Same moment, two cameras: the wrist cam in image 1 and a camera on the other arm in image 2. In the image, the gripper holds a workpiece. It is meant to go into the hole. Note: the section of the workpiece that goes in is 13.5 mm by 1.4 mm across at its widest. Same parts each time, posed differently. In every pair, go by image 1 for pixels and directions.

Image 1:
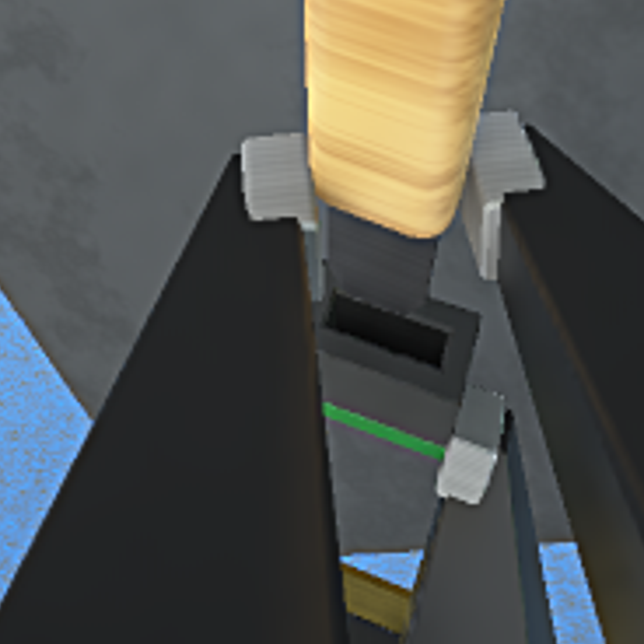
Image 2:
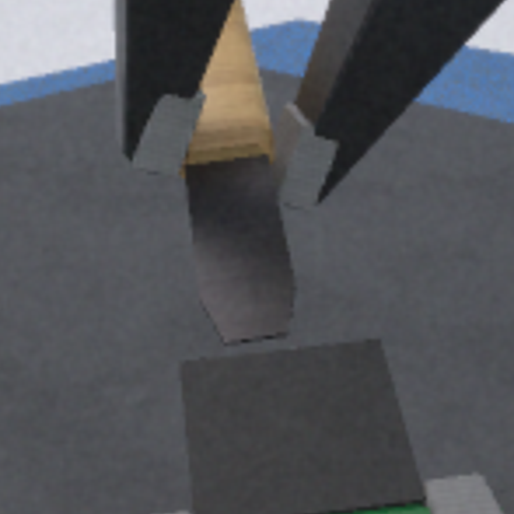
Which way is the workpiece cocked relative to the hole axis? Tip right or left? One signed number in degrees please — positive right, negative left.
0
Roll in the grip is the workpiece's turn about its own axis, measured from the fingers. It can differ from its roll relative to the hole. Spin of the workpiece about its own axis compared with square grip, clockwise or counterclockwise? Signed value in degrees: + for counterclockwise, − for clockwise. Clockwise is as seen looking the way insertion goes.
-29
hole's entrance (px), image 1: [387, 328]
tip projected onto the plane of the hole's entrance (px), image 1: [373, 320]

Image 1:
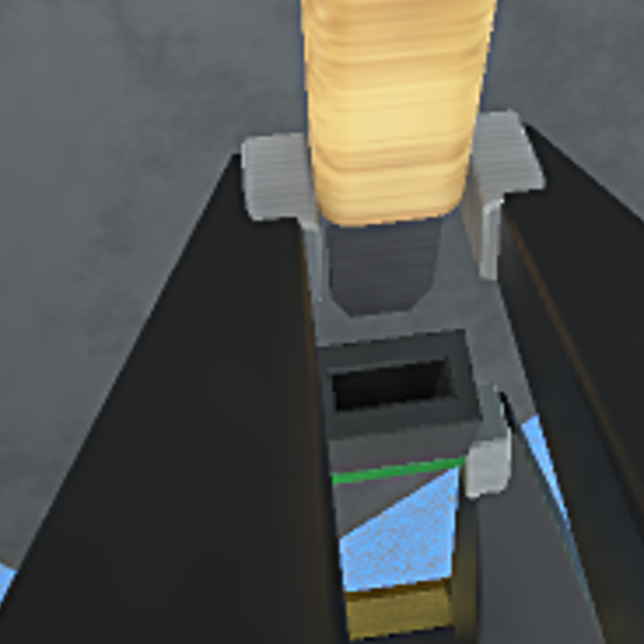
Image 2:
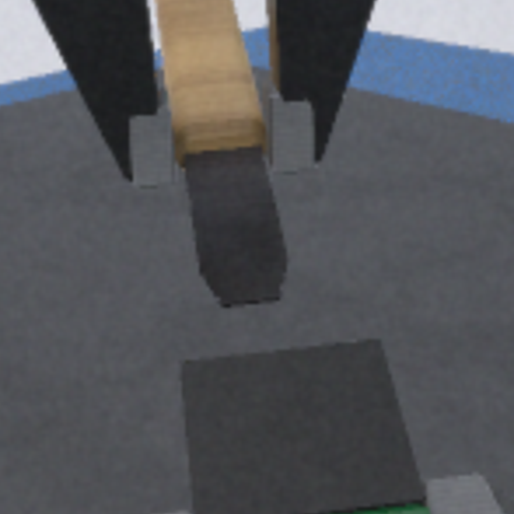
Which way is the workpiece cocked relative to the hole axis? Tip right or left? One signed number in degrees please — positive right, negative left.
1
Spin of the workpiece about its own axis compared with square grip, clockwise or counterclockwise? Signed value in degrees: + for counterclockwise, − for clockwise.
0
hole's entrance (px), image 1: [390, 383]
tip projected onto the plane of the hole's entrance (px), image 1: [375, 350]

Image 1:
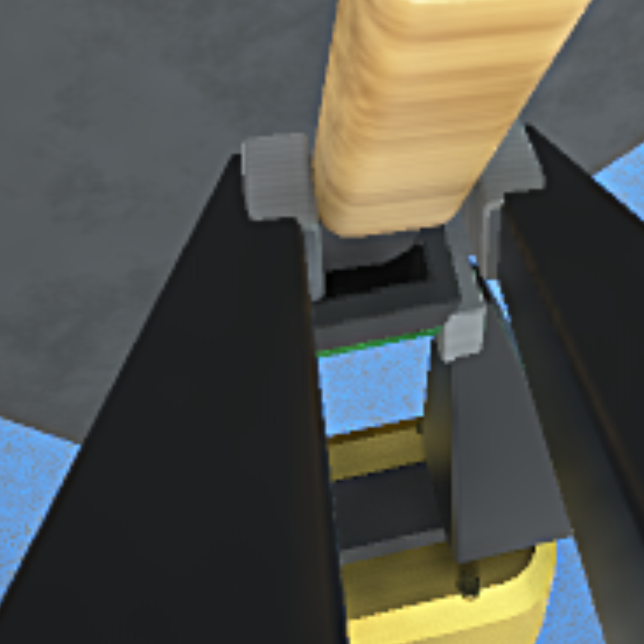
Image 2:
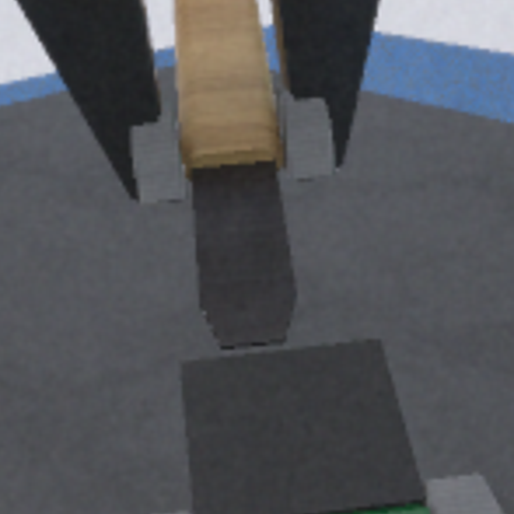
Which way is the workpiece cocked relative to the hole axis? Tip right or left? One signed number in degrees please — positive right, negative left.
-2
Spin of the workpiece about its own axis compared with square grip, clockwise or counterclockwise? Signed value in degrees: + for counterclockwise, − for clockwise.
2
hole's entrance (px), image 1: [370, 270]
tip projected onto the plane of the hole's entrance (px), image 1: [352, 273]
